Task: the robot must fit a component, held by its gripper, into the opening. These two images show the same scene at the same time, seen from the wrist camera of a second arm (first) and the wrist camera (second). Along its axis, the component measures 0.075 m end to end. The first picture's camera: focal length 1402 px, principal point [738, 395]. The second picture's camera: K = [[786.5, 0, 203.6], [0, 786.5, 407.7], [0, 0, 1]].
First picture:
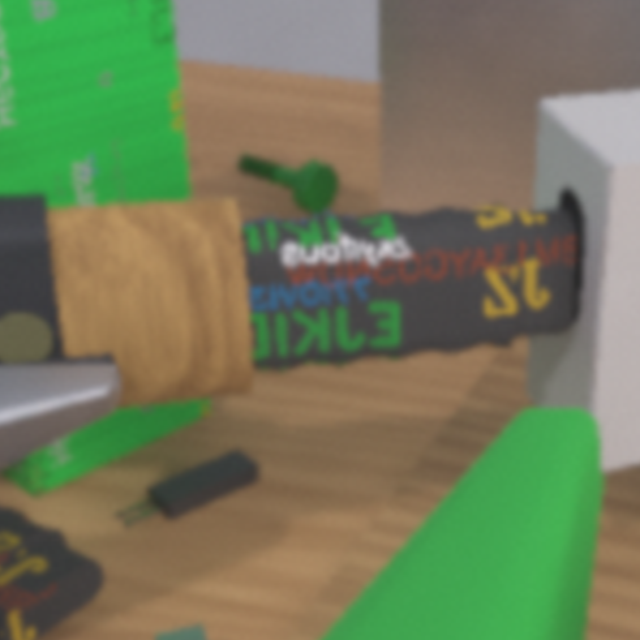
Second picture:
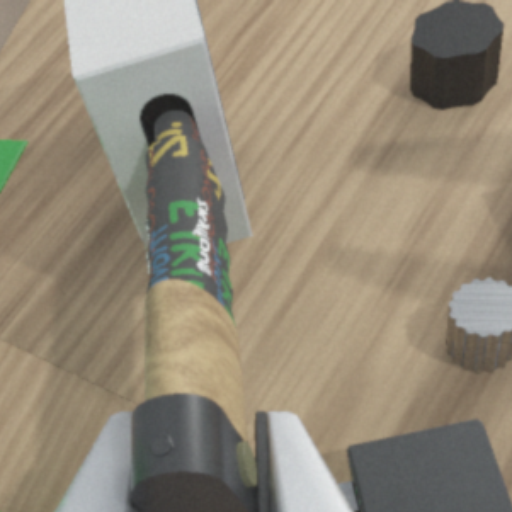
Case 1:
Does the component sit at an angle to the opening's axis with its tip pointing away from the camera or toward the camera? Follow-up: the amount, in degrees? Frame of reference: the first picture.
toward, 5°
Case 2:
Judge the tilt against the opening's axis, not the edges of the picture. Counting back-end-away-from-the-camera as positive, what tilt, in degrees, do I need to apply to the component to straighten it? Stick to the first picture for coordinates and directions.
-5 degrees
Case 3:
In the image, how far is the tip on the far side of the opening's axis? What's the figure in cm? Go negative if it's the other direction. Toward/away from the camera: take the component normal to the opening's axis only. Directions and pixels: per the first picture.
-0.08
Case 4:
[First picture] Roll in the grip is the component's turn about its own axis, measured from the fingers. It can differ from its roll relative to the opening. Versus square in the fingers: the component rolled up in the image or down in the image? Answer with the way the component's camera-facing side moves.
up
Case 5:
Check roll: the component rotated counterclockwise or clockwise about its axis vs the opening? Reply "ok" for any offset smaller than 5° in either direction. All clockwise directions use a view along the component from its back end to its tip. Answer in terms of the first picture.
counterclockwise
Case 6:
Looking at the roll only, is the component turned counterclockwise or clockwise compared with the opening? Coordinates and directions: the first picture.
counterclockwise
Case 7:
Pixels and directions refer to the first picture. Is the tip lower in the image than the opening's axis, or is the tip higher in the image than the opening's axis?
lower
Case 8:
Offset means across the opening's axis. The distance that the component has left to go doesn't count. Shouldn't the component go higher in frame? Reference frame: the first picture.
Yes
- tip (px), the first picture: [566, 271]
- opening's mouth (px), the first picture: [569, 256]
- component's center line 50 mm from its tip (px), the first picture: [181, 303]
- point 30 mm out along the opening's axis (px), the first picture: [356, 287]
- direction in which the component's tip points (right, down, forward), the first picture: [0.91, -0.11, 0.40]
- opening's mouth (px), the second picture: [174, 140]
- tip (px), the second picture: [184, 147]
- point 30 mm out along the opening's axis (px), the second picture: [198, 258]
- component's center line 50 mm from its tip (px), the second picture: [195, 368]
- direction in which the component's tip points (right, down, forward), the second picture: [-0.05, -0.85, 0.52]
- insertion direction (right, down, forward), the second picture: [-0.16, -0.83, 0.53]
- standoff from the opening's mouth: 0.11 cm
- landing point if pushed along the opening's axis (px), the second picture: [184, 143]
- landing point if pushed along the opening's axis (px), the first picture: [573, 270]
